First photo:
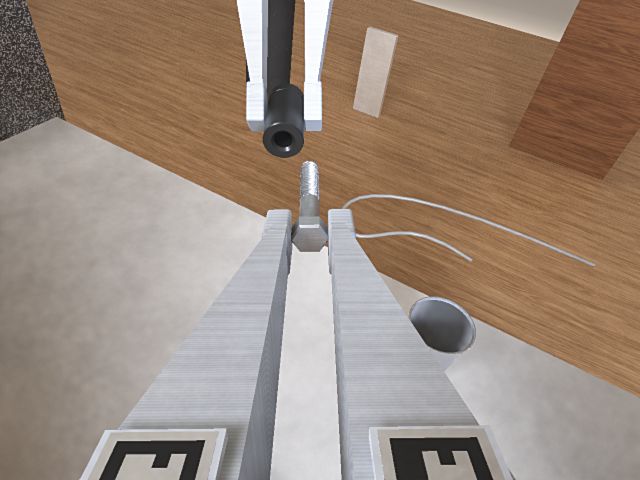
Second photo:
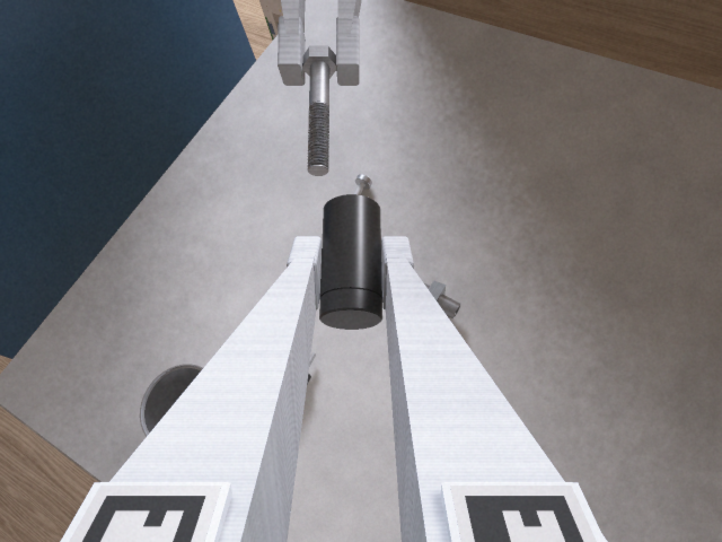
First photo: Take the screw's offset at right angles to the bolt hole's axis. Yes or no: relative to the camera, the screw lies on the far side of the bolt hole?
Yes

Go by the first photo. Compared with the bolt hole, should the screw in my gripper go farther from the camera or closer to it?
It should go closer to the camera.

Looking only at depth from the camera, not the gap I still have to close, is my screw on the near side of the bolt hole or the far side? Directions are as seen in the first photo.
It's on the far side.

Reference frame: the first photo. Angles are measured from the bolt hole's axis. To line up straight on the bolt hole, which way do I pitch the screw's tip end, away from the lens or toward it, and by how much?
Toward the lens, 7°

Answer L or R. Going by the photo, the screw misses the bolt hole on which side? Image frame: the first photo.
R
